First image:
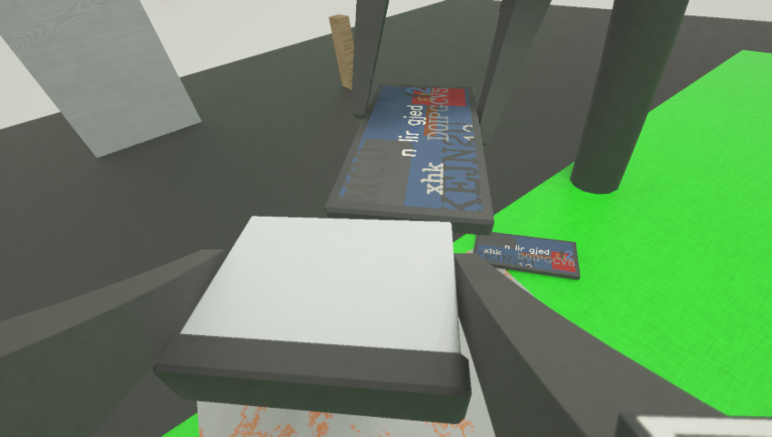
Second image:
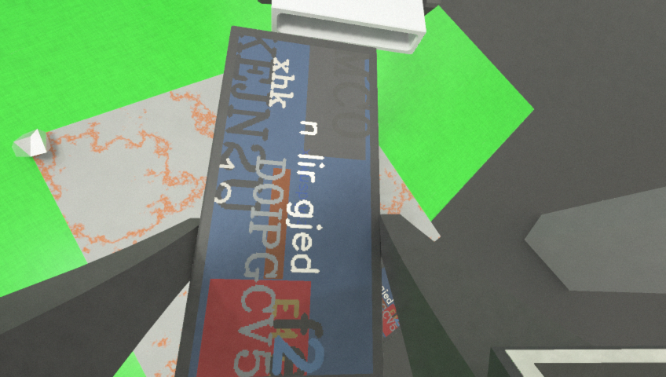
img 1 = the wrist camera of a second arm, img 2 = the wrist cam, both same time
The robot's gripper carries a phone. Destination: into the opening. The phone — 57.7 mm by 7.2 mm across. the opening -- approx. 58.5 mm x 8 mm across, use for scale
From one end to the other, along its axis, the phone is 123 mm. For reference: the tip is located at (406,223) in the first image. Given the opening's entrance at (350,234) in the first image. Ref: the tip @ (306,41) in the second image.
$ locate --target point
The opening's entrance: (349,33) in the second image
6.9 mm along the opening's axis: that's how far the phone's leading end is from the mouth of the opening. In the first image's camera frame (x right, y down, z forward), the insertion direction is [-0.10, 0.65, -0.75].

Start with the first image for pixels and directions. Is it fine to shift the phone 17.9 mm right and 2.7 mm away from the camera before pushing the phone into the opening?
Not yet. That move goes the wrong way. Swing the phone's tail end 2° left, pivoting on its tip. Shift the phone 17.9 mm left and 2.7 mm away from the camera. Then push it straight in.
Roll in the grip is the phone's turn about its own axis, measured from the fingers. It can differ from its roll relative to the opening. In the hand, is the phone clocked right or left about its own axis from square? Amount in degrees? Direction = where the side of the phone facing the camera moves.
Left, 12°
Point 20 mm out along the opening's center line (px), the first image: (359,197)
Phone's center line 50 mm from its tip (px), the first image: (416,150)
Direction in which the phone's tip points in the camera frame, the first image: [-0.14, 0.65, -0.74]
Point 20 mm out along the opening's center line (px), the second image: (350,73)
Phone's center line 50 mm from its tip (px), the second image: (298,155)
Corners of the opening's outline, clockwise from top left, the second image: (279,14), (417,36), (409,49), (278,30)
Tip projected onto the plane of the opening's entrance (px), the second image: (306,27)
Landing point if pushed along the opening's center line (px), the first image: (405,237)
